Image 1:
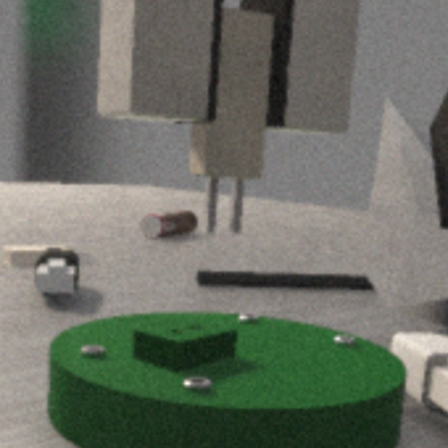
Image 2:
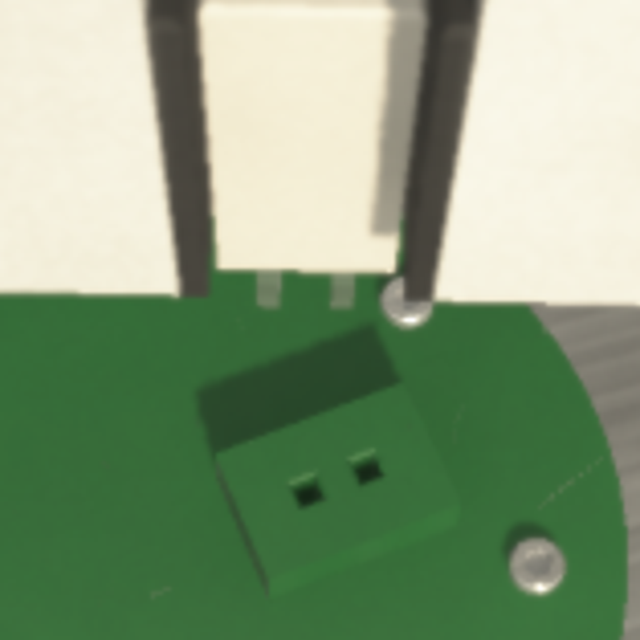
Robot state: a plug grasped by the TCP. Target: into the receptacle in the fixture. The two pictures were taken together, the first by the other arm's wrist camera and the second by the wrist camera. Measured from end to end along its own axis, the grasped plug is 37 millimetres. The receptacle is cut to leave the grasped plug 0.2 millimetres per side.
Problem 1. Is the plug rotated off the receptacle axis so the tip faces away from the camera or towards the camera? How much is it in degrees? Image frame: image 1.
0°
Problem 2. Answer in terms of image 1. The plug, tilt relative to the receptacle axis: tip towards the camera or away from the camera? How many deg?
0°
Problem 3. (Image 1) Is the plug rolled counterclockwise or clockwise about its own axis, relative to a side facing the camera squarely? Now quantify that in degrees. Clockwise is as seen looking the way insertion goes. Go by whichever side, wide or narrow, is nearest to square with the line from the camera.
Unclear from this view: probably between 16° counterclockwise and 49° counterclockwise. A closer look or another angle would help.
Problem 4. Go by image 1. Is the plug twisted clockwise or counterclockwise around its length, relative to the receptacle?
Clockwise
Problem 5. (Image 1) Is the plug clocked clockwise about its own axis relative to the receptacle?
Yes
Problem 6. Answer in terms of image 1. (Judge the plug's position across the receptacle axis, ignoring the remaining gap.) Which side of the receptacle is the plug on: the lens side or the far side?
the lens side
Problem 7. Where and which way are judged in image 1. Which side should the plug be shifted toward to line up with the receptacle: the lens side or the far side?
the far side
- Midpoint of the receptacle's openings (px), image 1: (186, 329)
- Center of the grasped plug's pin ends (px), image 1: (222, 232)
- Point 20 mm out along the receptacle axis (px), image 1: (192, 222)
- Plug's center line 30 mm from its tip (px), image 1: (233, 56)
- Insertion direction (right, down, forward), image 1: [-0.06, 0.98, 0.17]
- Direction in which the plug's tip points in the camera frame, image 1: [-0.06, 0.98, 0.17]
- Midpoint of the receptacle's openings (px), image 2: (337, 478)
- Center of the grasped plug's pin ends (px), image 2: (305, 297)
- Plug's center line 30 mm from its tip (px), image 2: (312, 45)
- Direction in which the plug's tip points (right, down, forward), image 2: [-0.01, 0.38, 0.93]
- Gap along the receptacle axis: 0.019 m
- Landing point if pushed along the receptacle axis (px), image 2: (303, 404)
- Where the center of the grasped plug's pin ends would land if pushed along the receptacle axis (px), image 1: (215, 336)
